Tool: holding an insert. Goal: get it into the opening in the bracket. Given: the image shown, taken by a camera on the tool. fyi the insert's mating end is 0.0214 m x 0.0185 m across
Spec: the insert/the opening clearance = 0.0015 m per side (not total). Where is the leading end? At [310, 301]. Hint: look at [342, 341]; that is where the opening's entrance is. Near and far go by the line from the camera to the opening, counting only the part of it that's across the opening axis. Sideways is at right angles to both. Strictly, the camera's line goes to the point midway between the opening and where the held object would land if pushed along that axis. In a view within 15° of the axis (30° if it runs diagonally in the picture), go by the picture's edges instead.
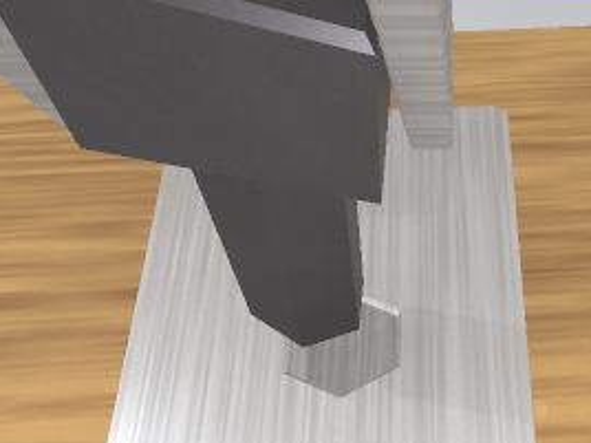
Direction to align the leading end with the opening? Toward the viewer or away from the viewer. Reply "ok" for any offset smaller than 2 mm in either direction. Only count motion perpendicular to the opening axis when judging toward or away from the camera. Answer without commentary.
toward

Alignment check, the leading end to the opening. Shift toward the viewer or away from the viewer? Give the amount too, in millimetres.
toward, 2.8 mm

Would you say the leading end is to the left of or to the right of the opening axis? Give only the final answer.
left

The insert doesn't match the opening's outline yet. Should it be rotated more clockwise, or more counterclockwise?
It should be rotated more counterclockwise.

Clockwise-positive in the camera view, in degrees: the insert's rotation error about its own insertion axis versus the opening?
3°

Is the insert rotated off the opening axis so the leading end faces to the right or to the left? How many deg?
left, 10 degrees

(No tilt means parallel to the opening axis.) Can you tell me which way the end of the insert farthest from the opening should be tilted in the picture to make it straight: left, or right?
Left

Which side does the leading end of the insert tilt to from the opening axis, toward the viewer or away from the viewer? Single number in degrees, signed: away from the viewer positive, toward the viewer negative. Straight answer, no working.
9

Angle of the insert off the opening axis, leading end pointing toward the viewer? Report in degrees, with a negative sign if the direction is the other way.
-9
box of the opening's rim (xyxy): [287, 294, 396, 390]
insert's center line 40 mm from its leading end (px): [257, 75]
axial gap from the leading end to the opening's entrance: 9.6 mm
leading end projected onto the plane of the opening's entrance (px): [328, 335]
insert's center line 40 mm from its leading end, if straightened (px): [178, 50]
